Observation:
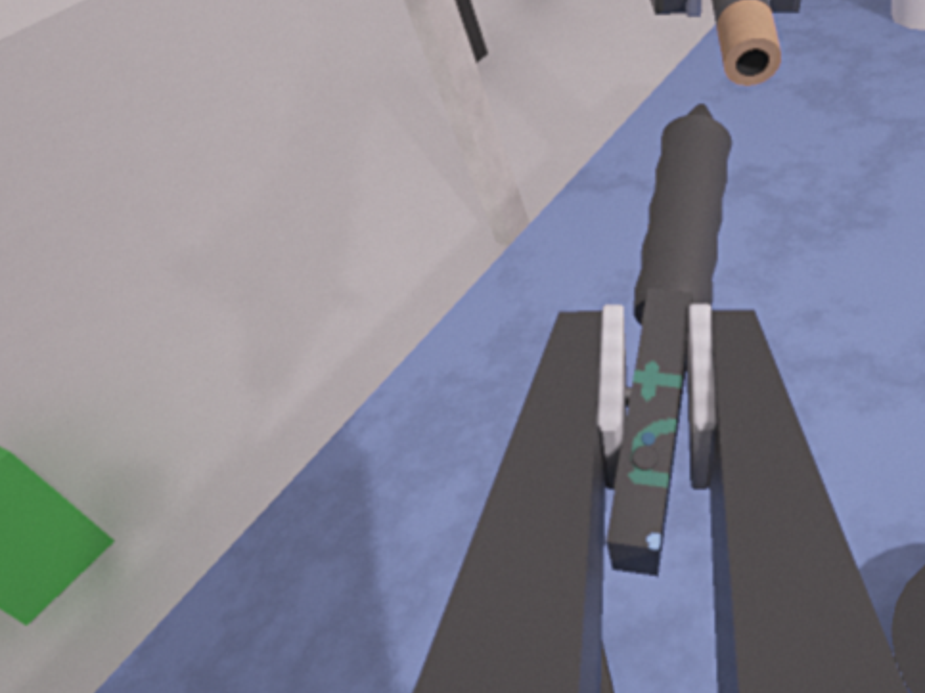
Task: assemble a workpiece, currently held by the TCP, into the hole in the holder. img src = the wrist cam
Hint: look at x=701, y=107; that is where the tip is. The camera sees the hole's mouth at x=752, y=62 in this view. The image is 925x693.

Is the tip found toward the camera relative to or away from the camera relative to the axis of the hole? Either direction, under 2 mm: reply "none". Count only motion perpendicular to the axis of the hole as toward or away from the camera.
away
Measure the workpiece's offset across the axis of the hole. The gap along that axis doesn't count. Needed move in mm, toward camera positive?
4.7 mm
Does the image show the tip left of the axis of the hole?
yes
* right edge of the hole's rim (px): x=769, y=58
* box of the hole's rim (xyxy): [735, 48, 770, 76]
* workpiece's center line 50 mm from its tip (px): x=644, y=485
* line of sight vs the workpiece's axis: 44 degrees
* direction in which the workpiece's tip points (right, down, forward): [0.14, -0.88, 0.45]
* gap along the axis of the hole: 0.3 mm
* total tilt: 13 degrees
